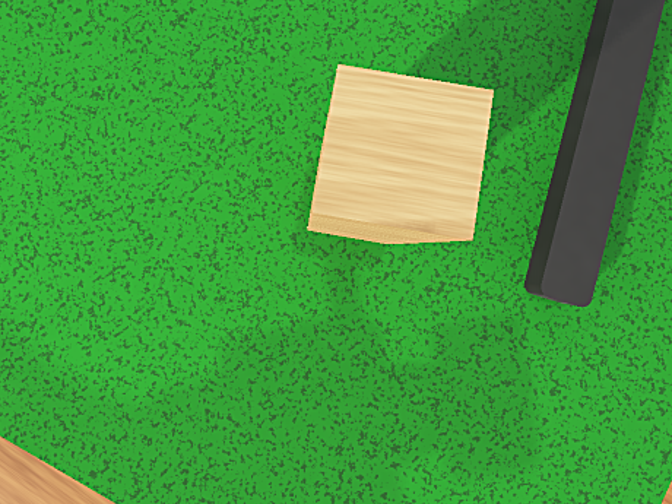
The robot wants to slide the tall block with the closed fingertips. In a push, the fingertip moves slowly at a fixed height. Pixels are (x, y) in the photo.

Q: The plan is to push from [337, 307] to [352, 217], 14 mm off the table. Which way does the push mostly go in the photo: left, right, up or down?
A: up

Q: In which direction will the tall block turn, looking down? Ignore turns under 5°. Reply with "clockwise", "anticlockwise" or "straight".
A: straight
